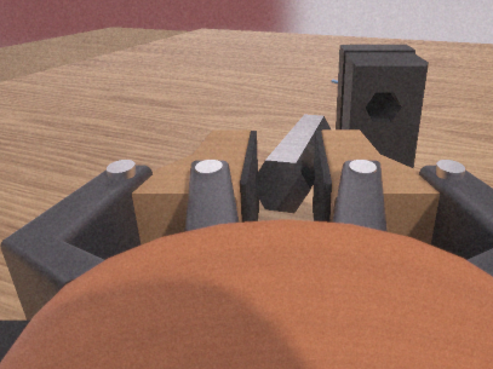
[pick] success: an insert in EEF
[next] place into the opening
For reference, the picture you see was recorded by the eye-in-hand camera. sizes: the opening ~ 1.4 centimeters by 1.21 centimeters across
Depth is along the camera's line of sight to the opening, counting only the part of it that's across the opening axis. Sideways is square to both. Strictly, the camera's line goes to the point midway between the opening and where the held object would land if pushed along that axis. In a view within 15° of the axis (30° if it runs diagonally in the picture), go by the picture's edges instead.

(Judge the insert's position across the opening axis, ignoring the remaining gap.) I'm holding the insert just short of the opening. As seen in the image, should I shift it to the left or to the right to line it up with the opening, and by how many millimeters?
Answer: To the right, 26 mm

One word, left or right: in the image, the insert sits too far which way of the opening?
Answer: left

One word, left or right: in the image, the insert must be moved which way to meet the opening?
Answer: right

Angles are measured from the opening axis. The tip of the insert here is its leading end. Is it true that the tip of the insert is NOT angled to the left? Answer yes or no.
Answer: yes

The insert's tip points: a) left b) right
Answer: b

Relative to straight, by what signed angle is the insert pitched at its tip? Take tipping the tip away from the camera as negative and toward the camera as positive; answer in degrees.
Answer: -14°

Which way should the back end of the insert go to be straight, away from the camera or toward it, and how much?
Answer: Away from the camera, 14 degrees.
